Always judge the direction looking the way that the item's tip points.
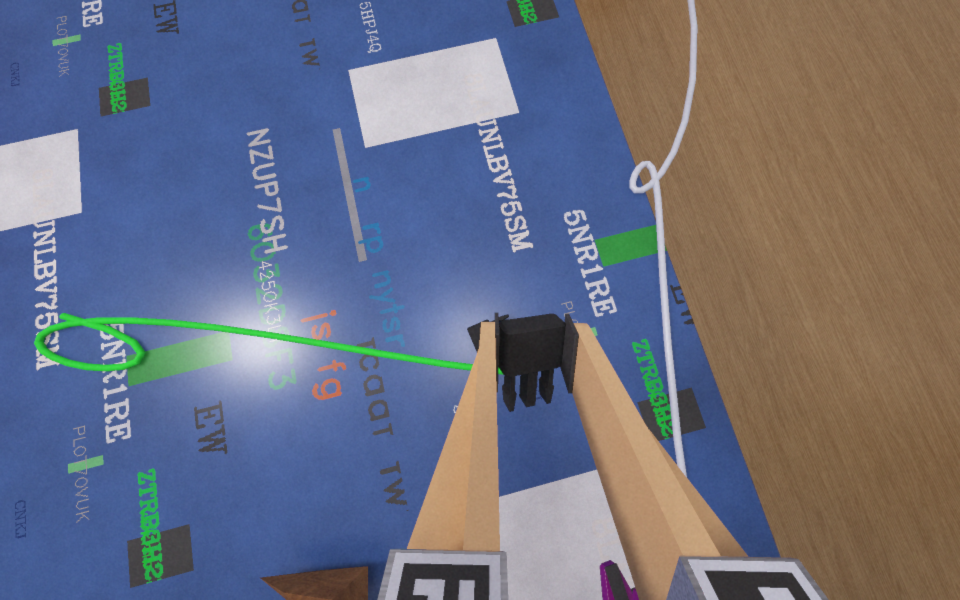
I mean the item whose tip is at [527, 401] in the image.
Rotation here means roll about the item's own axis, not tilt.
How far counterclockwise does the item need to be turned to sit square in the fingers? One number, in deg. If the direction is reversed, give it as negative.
-19
